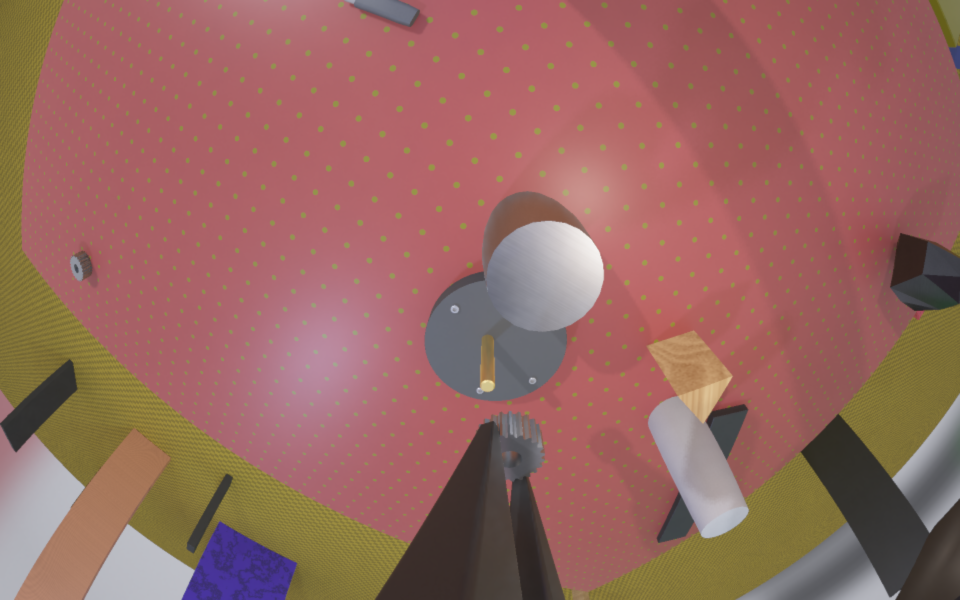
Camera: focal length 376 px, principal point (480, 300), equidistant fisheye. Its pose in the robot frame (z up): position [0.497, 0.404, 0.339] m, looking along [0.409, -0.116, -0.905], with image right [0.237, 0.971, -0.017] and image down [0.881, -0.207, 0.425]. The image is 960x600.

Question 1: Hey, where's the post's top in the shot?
(487, 386)
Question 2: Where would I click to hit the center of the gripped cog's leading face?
(508, 435)
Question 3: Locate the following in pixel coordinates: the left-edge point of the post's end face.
(481, 387)
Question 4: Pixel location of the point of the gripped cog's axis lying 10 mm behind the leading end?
(509, 455)
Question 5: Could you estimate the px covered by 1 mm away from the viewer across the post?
1.8
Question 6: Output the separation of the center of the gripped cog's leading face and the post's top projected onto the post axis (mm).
33.7
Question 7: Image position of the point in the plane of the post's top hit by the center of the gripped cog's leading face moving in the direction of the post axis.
(505, 379)
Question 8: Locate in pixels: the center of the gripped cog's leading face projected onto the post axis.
(487, 443)
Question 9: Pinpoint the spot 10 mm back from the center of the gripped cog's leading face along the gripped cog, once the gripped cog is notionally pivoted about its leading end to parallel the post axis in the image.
(509, 456)
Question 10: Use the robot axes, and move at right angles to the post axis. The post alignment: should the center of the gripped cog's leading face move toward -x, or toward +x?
+x
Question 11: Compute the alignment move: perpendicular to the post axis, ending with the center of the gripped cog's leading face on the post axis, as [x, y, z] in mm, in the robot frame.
[2.0, -8.2, 0.0]
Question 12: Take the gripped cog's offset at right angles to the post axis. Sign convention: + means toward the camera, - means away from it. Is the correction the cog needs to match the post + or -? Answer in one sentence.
The correction is -.
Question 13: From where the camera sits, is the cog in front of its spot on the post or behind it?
in front
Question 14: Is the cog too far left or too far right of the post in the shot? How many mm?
Right, 7.7 mm
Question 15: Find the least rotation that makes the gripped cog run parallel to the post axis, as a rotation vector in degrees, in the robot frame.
[0, 2, 0]
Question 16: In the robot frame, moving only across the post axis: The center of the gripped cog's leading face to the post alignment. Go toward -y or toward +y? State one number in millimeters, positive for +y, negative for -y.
-8.2
